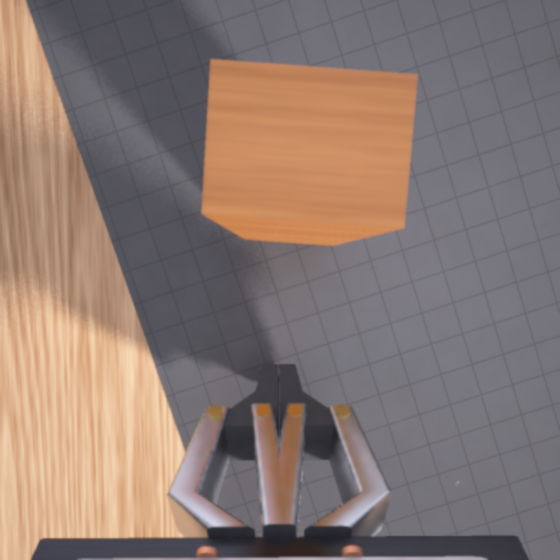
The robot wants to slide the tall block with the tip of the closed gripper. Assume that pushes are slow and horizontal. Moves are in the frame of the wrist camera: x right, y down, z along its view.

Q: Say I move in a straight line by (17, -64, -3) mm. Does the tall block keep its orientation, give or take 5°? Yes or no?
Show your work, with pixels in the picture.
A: The push goes from (279, 381) to (324, 216).
In the picture, it goes mostly up.
The center of mass is at (296, 190). Projected to the push's height, it's at (292, 207).
The push's line passes right of the center of mass.
Pushing up, right of the center of mass, turns it counterclockwise.
Answer: No
